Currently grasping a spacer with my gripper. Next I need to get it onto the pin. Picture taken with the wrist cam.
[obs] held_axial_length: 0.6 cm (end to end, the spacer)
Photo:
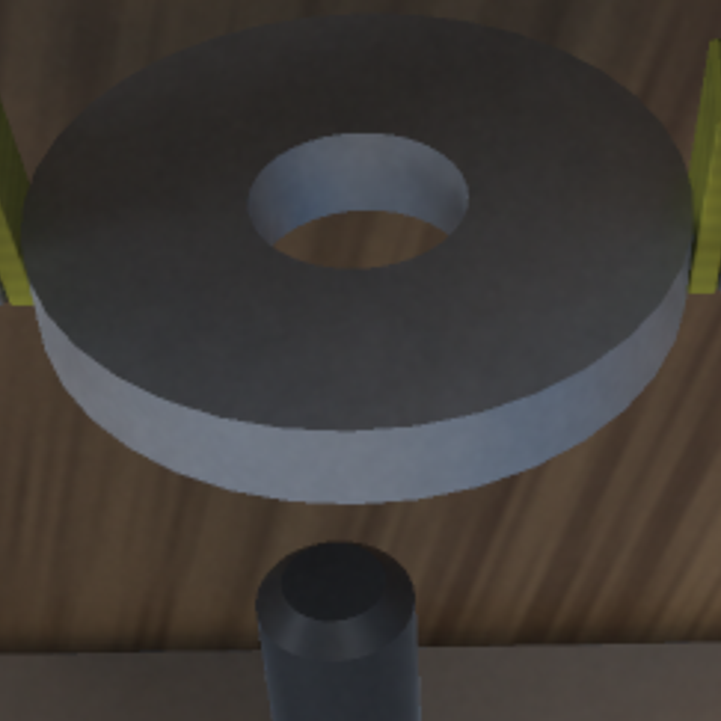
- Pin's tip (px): [333, 581]
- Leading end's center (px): [363, 275]
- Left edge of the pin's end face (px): [281, 585]
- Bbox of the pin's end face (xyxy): [281, 543, 385, 620]
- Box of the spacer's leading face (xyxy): [39, 90, 685, 506]
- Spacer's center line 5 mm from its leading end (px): [358, 207]
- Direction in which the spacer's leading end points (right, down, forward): [0.01, 0.64, 0.77]
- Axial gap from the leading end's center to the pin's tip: 24 mm
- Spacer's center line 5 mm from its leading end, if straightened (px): [358, 207]
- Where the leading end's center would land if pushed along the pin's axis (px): [381, 545]
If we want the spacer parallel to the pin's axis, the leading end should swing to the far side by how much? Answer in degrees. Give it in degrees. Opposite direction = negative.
0
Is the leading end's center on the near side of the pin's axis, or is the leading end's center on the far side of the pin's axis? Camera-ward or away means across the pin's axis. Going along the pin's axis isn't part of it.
Far side
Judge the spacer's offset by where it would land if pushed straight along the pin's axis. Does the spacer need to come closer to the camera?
Yes.
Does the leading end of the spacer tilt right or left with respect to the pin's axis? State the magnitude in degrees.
0 degrees
